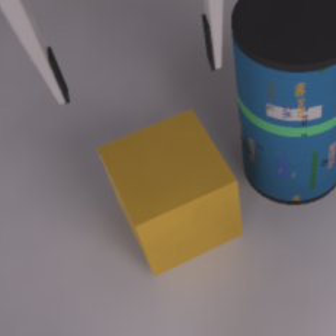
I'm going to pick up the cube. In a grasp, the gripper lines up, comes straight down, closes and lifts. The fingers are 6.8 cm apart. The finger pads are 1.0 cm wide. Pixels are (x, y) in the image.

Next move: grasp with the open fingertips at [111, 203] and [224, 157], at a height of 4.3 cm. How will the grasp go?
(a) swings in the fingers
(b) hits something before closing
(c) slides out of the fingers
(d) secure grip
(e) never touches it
d
